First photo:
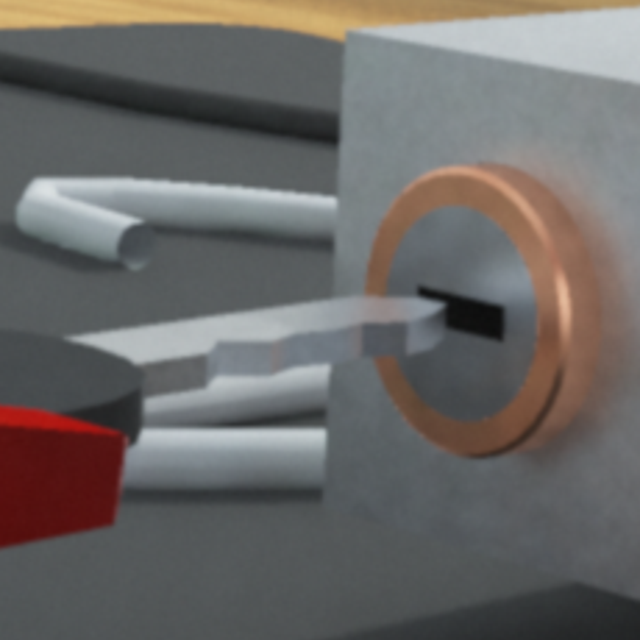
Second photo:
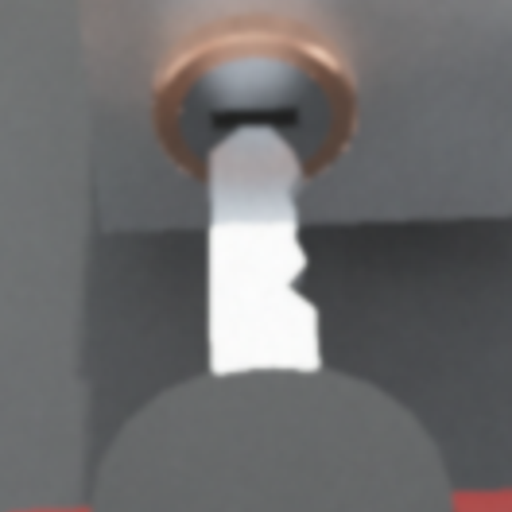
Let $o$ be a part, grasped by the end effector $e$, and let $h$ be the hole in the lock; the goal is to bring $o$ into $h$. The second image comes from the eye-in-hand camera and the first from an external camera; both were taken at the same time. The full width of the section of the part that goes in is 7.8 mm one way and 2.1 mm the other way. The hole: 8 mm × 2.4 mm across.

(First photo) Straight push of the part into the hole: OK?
Yes. It's lined up and straight, so slide it straight in.
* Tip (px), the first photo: (432, 318)
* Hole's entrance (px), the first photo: (460, 313)
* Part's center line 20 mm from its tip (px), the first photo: (189, 355)
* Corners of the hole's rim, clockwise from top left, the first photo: (417, 284), (506, 305), (504, 342), (416, 321)
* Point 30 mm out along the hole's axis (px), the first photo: (89, 369)
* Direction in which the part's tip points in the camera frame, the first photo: [0.65, -0.03, 0.76]
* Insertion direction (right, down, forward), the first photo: [0.65, -0.03, 0.76]
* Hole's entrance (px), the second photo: (255, 118)
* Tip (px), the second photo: (255, 137)
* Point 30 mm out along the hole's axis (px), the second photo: (264, 375)
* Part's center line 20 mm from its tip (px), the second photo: (262, 303)
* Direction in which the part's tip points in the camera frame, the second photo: [-0.02, -0.51, 0.86]
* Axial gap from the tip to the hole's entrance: 3 mm
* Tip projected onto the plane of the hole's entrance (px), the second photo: (255, 118)
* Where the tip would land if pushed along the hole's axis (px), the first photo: (460, 313)
